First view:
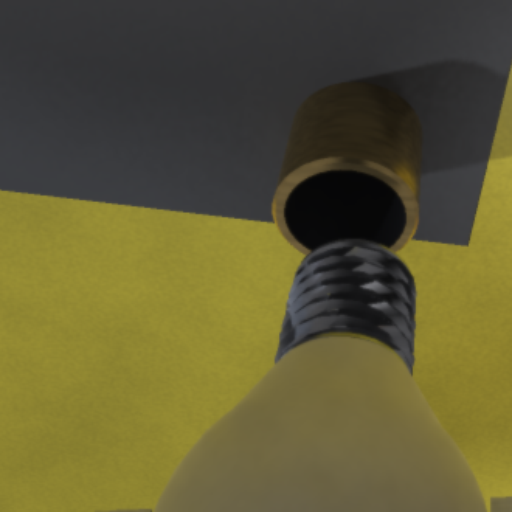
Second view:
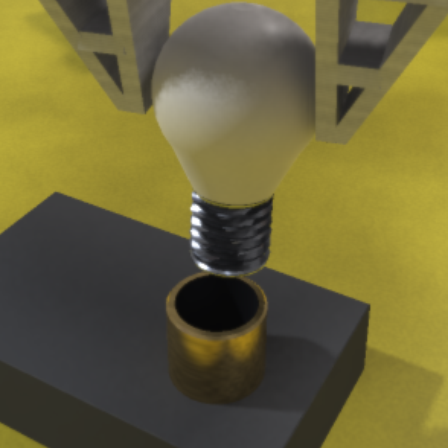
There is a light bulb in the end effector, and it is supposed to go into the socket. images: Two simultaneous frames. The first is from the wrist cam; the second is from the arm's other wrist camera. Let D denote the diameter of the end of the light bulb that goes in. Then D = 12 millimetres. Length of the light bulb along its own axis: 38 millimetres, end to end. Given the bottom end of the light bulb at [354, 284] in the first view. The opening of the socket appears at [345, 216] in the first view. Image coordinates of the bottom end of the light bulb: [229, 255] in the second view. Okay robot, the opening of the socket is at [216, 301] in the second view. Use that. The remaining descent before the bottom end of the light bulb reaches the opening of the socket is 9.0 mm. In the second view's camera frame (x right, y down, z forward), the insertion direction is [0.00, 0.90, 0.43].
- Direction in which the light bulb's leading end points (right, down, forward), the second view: [-0.05, 0.94, 0.35]

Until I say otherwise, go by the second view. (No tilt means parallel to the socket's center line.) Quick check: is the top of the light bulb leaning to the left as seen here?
No.
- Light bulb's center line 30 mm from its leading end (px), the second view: [240, 64]
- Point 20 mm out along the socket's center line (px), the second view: [216, 191]
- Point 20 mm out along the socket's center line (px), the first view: [319, 391]
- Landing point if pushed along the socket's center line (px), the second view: [228, 303]
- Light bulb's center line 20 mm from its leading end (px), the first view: [330, 482]
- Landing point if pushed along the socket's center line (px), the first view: [363, 215]

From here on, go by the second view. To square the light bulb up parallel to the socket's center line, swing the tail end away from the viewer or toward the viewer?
Toward

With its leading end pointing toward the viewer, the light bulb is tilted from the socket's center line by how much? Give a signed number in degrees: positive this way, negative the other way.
5

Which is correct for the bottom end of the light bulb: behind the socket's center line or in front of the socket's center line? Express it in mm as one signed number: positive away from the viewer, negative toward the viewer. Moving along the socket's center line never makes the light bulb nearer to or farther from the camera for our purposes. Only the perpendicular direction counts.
-0.4

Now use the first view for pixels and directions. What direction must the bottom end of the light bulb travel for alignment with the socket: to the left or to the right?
Left

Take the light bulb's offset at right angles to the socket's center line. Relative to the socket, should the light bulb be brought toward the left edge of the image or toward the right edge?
It should be brought toward the left edge.
